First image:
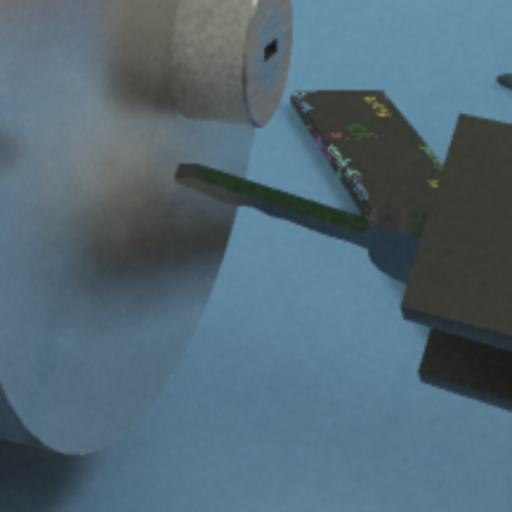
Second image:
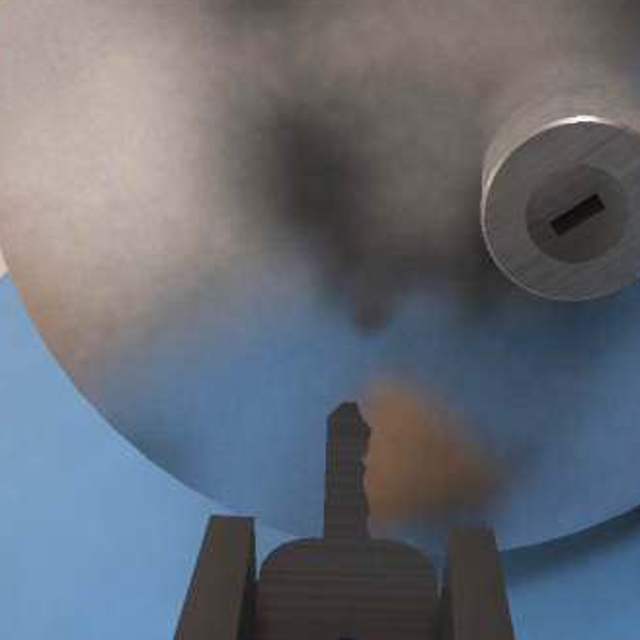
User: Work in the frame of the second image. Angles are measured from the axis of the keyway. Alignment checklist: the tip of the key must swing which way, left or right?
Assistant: right
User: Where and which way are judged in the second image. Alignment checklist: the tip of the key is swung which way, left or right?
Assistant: left
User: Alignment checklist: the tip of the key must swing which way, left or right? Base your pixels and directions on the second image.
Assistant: right
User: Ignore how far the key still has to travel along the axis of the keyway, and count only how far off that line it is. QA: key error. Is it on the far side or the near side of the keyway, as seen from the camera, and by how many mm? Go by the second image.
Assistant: Far side, 28.5 mm
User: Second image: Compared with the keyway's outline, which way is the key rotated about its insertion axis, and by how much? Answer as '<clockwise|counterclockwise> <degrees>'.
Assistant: clockwise 40
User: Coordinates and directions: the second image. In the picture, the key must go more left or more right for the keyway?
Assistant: More right
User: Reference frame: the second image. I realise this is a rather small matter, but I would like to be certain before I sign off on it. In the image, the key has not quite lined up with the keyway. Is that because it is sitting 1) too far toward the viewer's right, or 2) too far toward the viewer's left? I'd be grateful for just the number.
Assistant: 2
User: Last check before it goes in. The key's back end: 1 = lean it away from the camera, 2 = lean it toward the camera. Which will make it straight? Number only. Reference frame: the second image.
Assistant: 2
